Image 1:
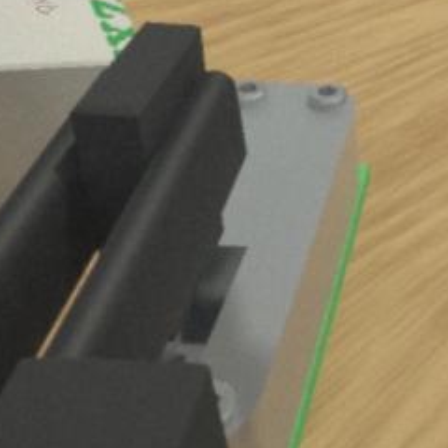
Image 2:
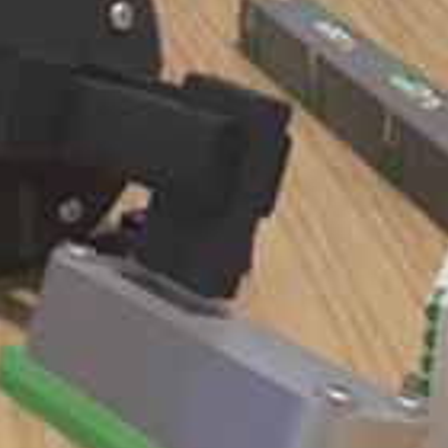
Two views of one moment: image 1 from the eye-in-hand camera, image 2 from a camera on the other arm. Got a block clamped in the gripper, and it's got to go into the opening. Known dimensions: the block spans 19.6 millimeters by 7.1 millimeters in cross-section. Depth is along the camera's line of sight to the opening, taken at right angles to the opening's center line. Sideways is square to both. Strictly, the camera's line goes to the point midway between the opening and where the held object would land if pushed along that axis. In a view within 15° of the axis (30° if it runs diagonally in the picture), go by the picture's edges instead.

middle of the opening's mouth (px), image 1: (184, 304)
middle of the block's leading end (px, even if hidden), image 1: (174, 284)
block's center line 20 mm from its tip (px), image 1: (155, 161)
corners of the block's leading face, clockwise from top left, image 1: (177, 235), (218, 237), (171, 340), (124, 337)
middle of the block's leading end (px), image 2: (182, 281)
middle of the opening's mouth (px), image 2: (168, 294)
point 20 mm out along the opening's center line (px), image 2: (205, 182)
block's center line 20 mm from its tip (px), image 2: (215, 168)
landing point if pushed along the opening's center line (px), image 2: (177, 296)
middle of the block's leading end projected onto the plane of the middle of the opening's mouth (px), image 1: (177, 299)
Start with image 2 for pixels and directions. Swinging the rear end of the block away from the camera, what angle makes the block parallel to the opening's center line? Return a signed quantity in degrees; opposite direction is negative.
1
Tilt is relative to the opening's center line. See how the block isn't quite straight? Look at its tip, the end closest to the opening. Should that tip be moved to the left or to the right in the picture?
Left
